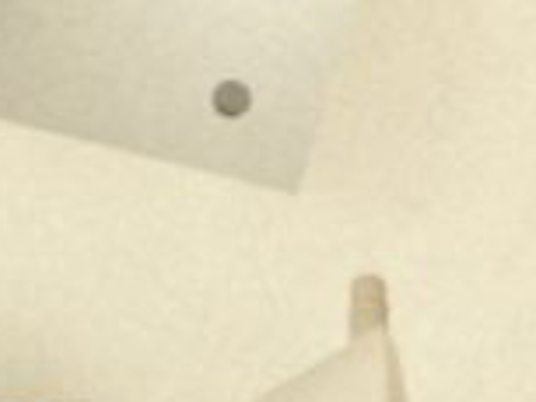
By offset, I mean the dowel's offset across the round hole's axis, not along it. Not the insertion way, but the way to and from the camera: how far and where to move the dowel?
20.4 mm closer to the camera
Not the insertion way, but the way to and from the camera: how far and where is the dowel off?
20.4 mm too far from the camera
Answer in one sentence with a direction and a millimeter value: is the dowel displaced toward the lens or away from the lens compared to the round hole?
It is displaced 20.4 mm away from the lens.
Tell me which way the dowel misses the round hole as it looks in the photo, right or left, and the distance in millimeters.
Right, 19.7 millimeters
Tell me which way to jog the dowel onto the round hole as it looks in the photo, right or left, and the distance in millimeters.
Left, 19.7 millimeters
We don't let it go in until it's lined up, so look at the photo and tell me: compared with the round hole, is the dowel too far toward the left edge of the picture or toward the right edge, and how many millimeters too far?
Toward the right edge, 19.7 mm
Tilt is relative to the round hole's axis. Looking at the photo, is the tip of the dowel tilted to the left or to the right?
To the right.
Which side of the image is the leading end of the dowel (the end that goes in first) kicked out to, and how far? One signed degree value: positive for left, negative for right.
-4°
